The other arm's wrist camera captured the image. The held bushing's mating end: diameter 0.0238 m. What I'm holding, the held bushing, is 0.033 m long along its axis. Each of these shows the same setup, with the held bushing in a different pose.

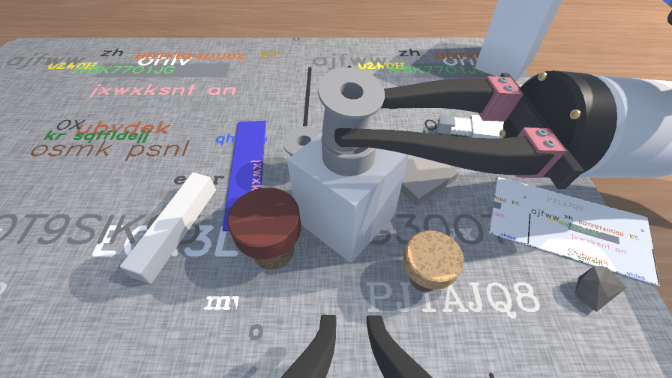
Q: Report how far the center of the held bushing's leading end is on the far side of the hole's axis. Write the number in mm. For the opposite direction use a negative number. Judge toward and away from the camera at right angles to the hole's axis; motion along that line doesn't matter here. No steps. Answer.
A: -0.5
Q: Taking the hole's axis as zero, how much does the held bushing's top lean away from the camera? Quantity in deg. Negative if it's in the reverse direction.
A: -8
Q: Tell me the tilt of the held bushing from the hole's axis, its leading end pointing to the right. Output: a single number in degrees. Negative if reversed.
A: -7
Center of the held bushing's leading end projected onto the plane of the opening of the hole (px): (343, 138)
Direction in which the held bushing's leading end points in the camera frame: [-0.11, 0.50, 0.86]
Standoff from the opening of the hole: 3.0 mm

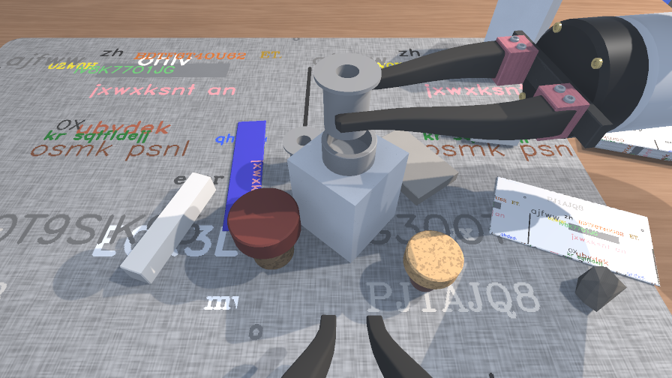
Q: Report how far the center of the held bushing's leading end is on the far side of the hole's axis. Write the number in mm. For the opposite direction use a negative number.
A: +0.1
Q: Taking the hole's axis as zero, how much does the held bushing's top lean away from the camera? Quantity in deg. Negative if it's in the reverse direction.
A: 0
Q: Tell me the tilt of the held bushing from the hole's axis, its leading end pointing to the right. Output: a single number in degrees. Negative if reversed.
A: 0
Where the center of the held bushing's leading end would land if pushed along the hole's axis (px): (345, 137)
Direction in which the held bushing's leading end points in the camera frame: [0.00, 0.62, 0.78]
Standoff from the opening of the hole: 9.4 mm

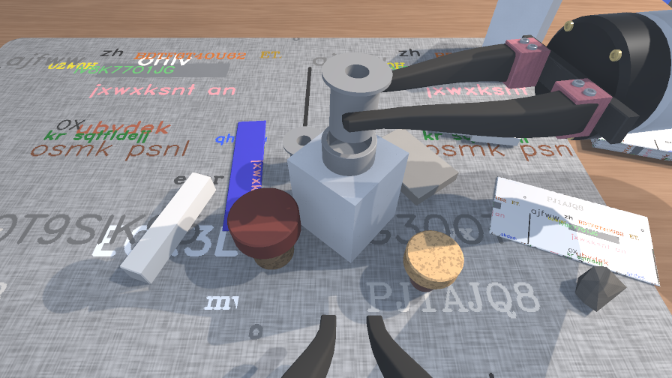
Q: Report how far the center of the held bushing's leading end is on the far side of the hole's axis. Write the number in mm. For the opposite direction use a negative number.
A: -5.8
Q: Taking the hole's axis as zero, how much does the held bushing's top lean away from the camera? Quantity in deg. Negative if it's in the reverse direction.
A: +1
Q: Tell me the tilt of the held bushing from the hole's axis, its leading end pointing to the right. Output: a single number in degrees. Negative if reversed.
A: -2
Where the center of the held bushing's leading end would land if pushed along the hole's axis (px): (350, 145)
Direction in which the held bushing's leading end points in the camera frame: [-0.04, 0.63, 0.78]
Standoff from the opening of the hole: 13.1 mm

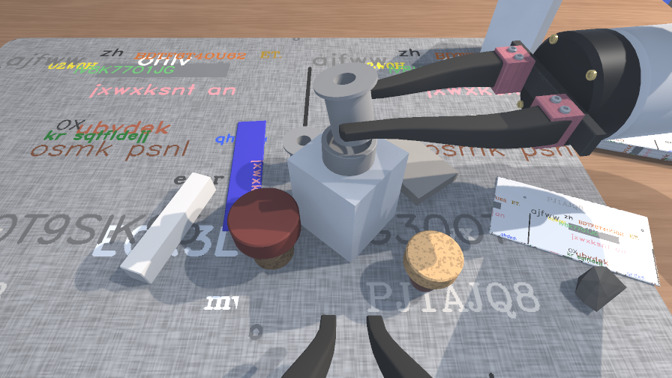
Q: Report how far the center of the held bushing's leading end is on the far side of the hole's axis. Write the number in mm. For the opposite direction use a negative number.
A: +0.4
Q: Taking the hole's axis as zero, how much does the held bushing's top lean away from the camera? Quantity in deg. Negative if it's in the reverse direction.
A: +5
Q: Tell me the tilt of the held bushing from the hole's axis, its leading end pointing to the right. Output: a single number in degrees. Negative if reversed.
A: +10
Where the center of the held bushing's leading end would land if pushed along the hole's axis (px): (353, 137)
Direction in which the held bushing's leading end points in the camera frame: [0.17, 0.68, 0.71]
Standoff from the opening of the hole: 3.9 mm

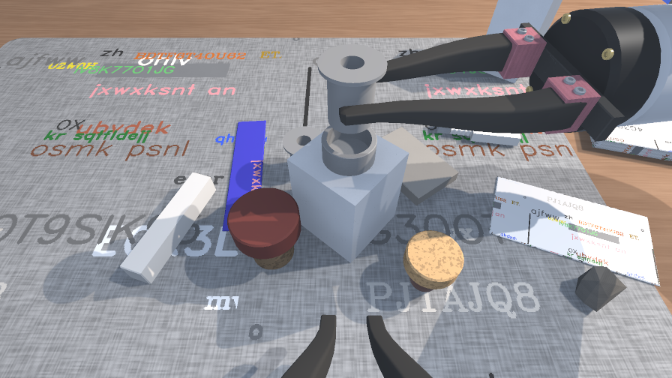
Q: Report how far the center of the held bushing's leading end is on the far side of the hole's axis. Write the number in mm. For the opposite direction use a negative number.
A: 0.0
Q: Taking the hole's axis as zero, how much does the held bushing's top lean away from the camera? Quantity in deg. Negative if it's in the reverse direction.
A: 0
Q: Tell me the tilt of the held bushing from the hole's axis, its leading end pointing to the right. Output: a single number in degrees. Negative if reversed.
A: 0
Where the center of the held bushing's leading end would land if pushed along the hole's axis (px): (349, 138)
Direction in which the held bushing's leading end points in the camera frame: [0.00, 0.62, 0.78]
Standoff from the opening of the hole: 14.1 mm

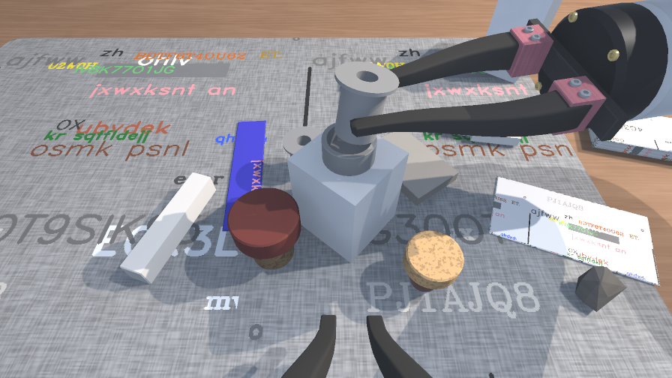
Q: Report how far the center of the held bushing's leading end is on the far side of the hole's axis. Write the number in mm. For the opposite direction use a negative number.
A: +0.9
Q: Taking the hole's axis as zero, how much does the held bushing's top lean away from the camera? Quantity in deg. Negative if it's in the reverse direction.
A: +8
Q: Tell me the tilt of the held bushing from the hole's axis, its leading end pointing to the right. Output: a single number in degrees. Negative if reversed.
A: -7
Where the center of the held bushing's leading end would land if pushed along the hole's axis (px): (355, 137)
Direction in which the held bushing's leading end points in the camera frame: [-0.13, 0.71, 0.69]
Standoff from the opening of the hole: 4.2 mm

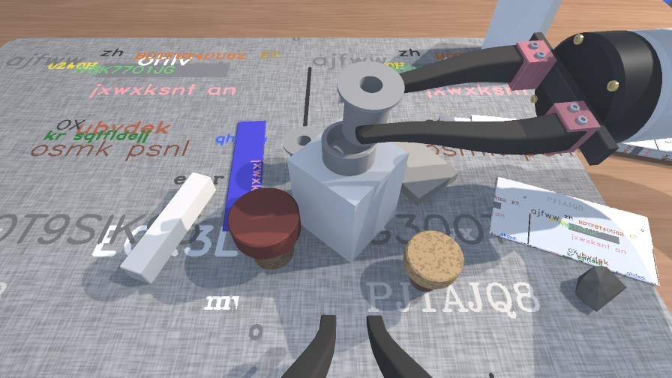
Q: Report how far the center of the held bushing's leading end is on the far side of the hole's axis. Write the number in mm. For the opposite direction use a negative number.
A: +2.1
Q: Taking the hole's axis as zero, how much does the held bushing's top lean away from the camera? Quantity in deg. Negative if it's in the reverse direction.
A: -9
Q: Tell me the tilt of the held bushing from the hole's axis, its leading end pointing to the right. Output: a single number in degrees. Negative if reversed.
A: -3
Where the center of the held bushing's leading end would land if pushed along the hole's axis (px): (362, 136)
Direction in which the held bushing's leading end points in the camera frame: [-0.04, 0.50, 0.87]
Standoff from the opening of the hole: 5.2 mm

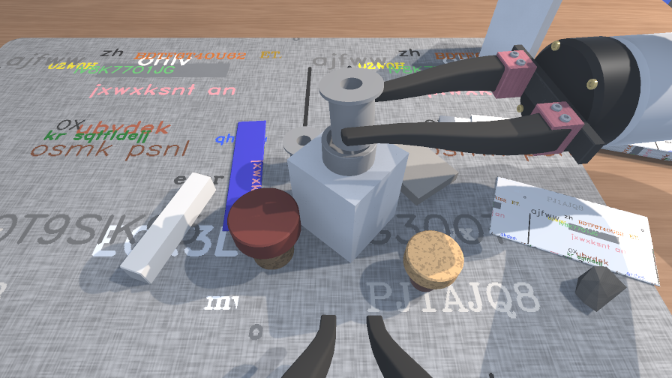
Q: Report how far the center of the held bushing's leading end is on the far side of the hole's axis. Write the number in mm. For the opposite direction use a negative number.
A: -1.1
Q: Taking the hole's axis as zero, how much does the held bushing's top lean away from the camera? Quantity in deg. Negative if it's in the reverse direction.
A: +4
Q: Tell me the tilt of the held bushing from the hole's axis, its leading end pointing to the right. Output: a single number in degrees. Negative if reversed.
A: +4
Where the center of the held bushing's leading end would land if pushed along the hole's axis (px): (352, 139)
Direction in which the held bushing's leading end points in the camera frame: [0.06, 0.68, 0.73]
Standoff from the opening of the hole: 1.9 mm
